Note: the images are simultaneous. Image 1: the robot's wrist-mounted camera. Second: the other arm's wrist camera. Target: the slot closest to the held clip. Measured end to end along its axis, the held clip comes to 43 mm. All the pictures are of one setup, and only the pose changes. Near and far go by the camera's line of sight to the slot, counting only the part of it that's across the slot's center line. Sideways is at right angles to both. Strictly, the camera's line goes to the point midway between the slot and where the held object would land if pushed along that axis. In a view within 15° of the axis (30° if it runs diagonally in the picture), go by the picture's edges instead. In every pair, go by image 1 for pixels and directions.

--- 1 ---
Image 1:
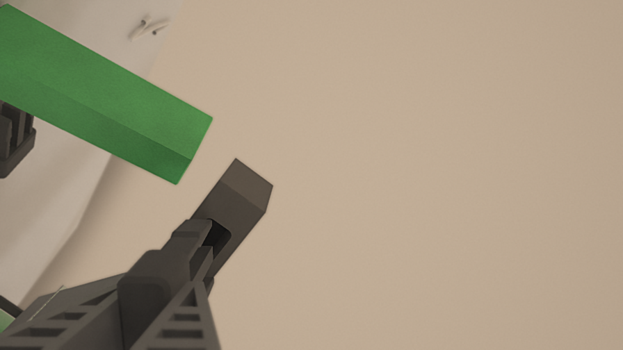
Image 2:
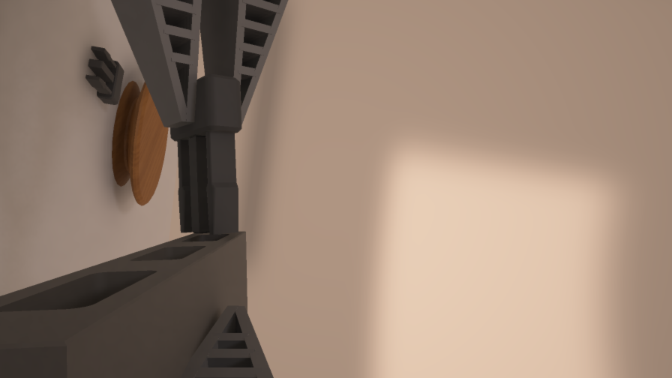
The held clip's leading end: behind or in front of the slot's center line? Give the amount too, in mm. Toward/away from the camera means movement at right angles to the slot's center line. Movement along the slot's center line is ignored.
2.0 mm in front
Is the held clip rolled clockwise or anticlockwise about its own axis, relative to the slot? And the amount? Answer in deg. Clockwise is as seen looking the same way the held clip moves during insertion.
37° anticlockwise
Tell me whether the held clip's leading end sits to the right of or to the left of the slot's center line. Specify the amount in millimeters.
0.2 mm right
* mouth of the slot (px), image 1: (197, 255)

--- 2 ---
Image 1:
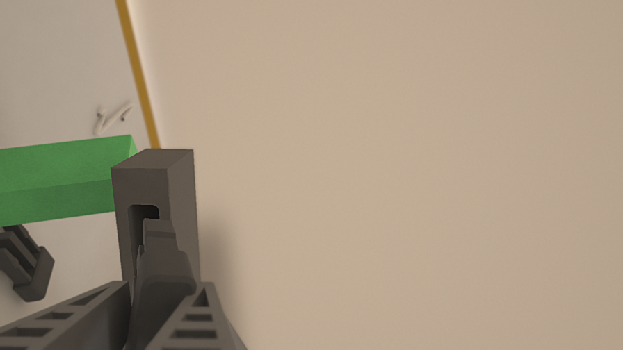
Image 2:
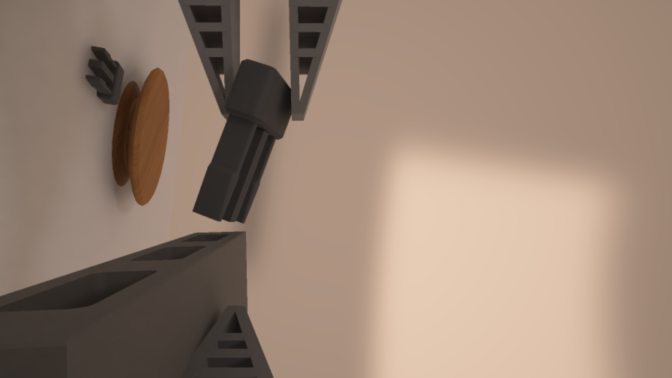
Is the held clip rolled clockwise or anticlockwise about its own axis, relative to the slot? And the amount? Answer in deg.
14° clockwise
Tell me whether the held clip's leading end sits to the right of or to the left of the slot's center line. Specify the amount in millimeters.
3.2 mm right
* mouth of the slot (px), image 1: (146, 243)

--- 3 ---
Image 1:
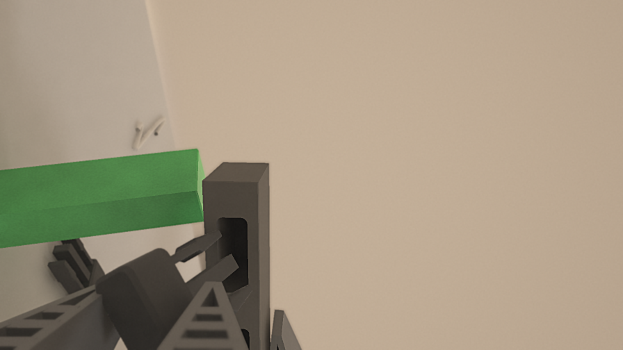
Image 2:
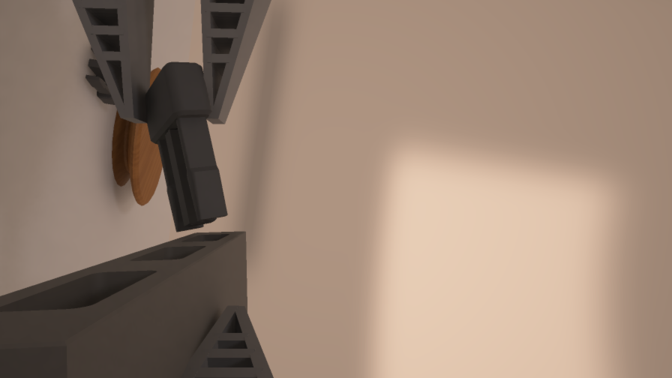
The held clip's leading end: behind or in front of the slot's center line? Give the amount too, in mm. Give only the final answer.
1.9 mm behind
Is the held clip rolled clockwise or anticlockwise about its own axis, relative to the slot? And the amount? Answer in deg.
32° anticlockwise
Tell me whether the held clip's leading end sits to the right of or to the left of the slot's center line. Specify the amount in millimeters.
0.7 mm left
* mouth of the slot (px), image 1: (232, 256)
